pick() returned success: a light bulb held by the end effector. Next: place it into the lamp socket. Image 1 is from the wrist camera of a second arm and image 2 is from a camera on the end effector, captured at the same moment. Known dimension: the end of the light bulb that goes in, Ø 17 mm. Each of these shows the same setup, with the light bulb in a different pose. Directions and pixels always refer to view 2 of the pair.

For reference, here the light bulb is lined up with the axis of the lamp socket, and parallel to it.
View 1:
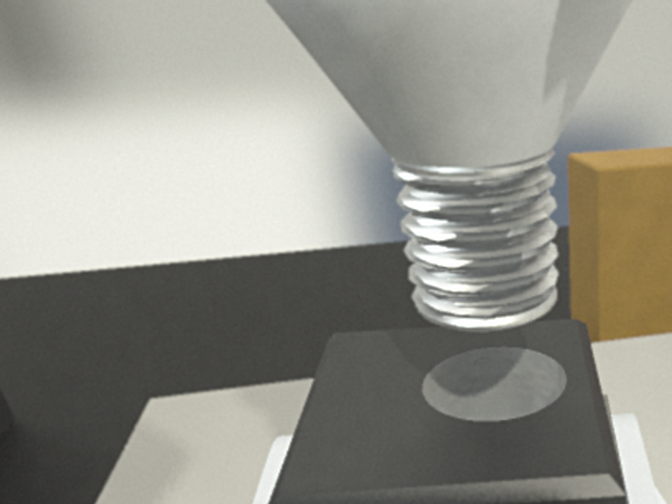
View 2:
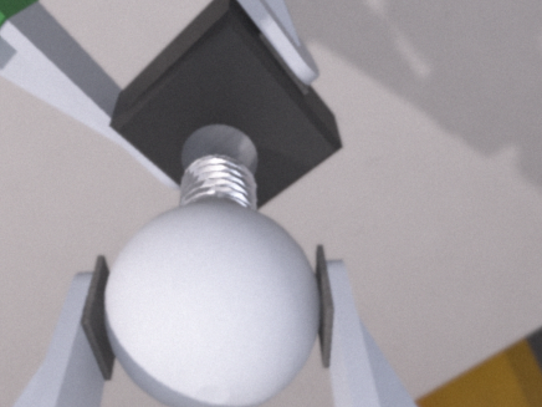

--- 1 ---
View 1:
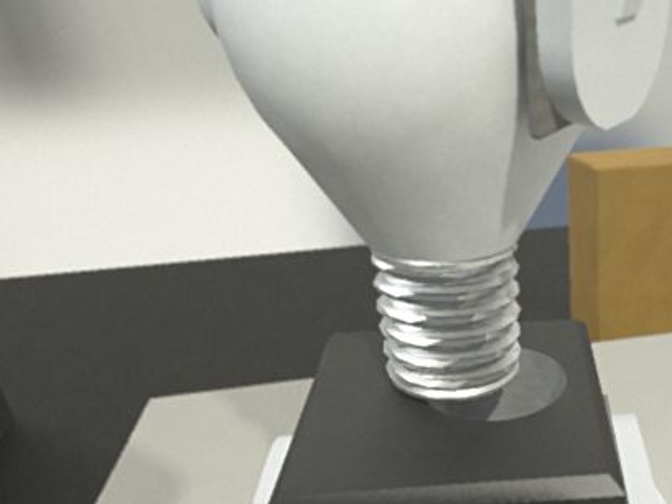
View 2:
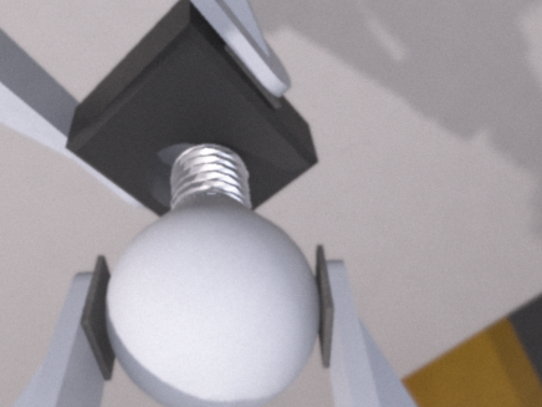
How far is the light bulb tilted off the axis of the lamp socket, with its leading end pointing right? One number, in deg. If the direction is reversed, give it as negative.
0
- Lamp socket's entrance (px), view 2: (187, 180)

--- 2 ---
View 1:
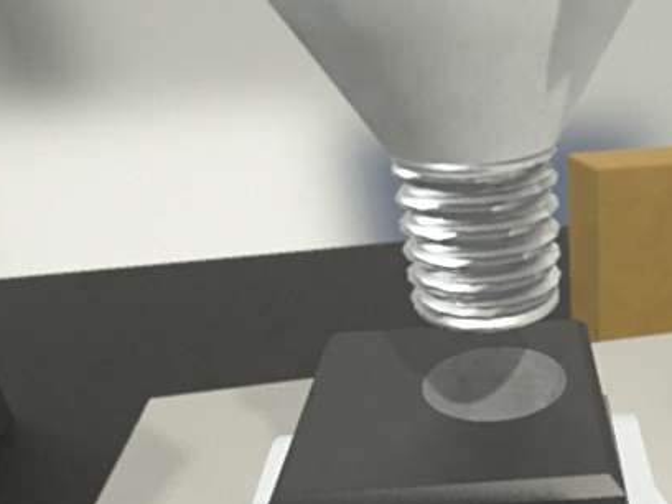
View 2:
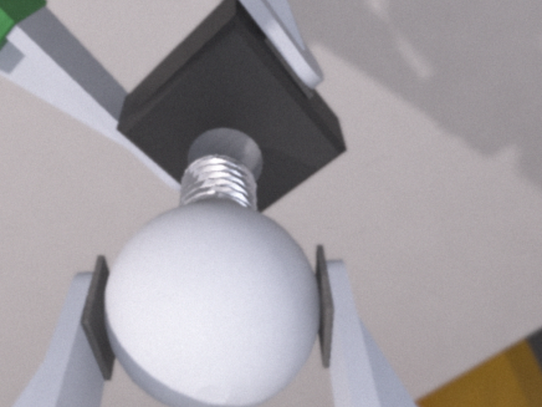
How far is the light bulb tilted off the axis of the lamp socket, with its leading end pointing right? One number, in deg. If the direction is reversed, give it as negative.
0
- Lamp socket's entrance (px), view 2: (225, 163)

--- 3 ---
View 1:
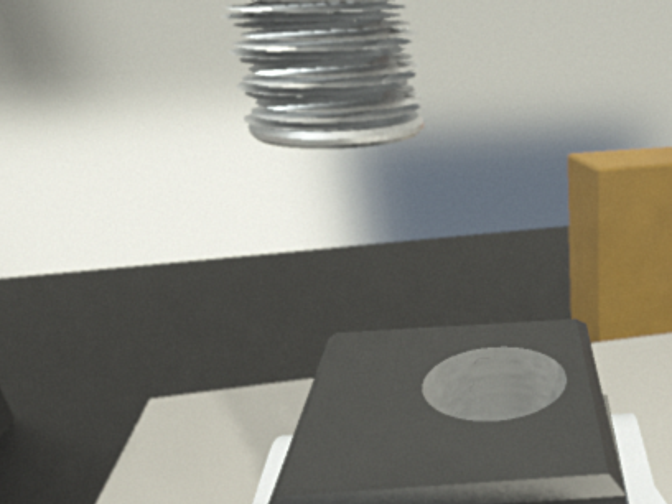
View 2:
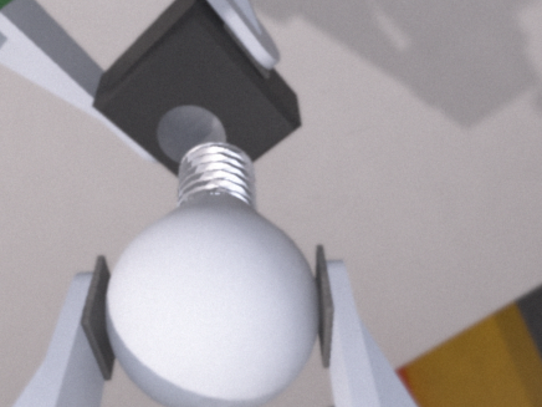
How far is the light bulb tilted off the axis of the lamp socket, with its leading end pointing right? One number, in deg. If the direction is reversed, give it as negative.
-1
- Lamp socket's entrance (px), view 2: (191, 137)

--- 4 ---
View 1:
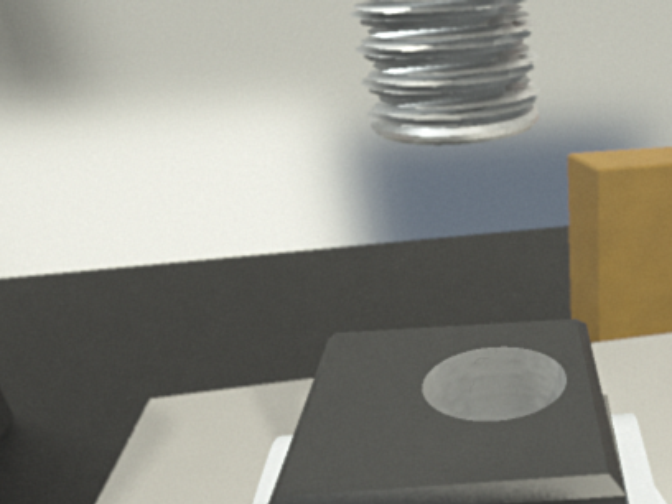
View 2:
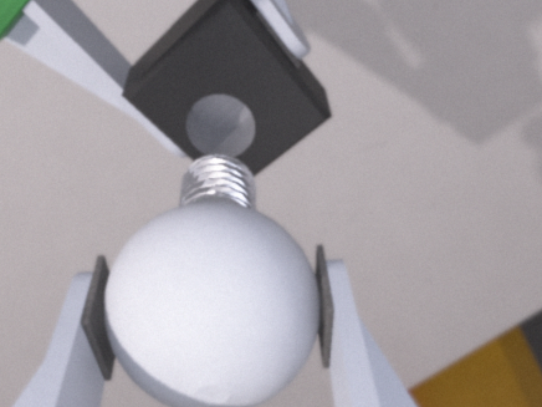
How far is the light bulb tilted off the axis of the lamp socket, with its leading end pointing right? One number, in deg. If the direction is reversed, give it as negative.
0
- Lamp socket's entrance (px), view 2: (220, 127)
